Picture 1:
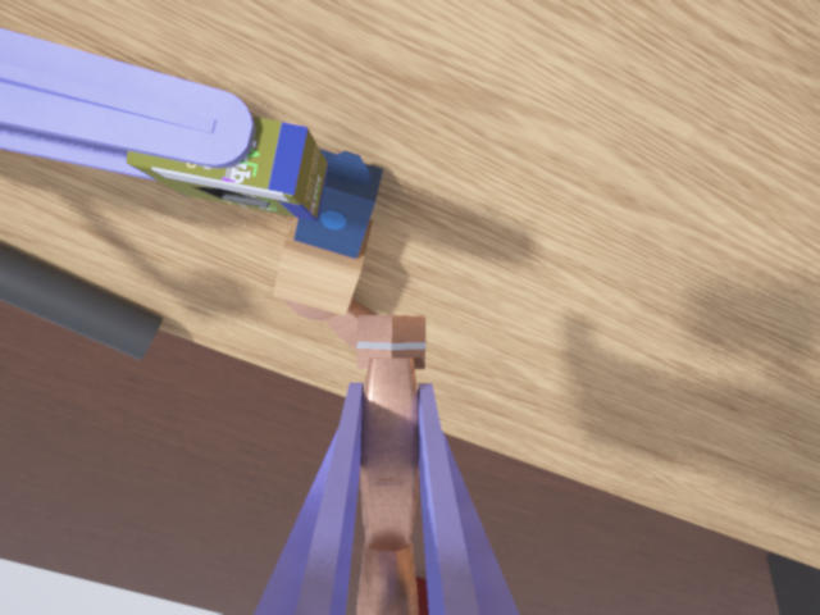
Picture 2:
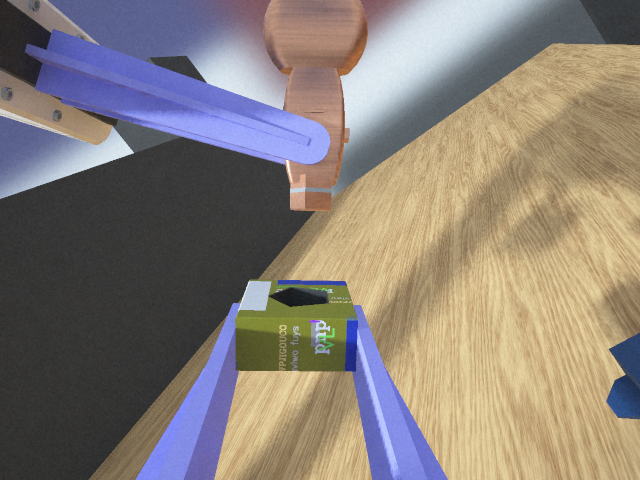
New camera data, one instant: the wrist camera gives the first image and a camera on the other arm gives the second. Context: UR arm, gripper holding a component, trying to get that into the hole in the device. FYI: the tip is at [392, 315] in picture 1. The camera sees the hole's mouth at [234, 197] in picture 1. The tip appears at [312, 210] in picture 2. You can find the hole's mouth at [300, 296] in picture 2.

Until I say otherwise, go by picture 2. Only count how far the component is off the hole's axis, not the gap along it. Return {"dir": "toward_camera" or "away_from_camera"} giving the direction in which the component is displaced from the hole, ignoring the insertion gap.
{"dir": "away_from_camera"}
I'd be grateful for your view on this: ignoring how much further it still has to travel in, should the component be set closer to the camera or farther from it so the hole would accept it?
closer
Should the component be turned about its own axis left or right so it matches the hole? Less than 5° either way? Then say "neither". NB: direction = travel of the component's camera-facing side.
neither
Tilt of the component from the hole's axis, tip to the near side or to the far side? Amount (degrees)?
10° to the near side
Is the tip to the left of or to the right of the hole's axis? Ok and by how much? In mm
3.4 mm right
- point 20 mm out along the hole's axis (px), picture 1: [218, 275]
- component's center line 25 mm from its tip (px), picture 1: [390, 413]
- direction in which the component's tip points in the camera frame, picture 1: [0.01, -1.00, 0.03]
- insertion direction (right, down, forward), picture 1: [0.20, -0.98, 0.02]
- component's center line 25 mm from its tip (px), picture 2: [313, 147]
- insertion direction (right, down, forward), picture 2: [-0.03, 0.98, 0.20]
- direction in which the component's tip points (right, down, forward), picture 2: [-0.02, 1.00, 0.02]
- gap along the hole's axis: 21.4 mm
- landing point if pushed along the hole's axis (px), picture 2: [311, 262]
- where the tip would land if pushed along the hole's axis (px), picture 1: [408, 234]
